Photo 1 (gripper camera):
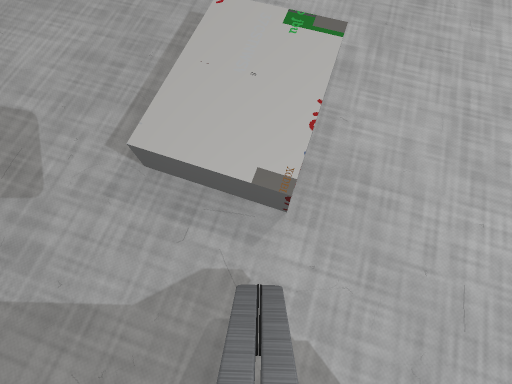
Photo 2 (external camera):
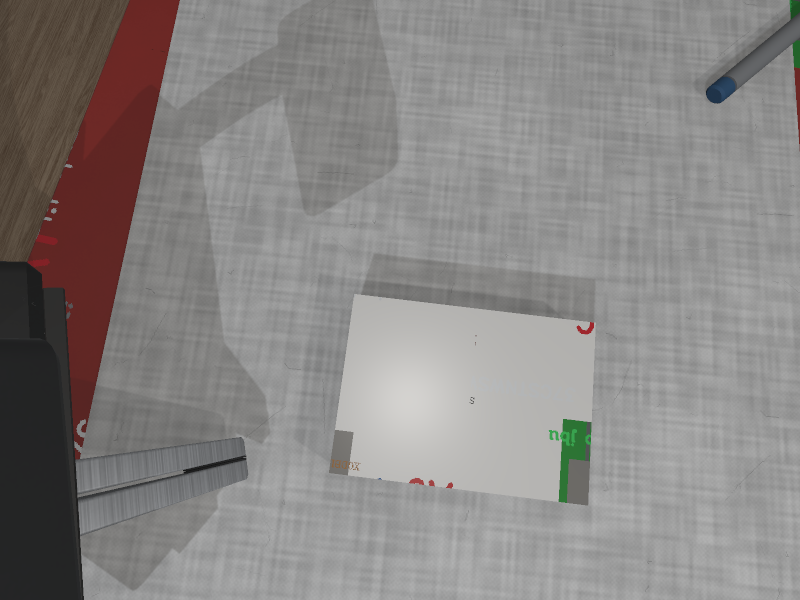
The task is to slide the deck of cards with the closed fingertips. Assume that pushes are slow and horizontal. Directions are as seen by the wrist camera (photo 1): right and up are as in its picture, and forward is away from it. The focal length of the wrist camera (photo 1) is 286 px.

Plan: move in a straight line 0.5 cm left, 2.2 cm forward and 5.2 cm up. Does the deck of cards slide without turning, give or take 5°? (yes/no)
yes

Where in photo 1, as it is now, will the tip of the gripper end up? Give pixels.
(245, 143)
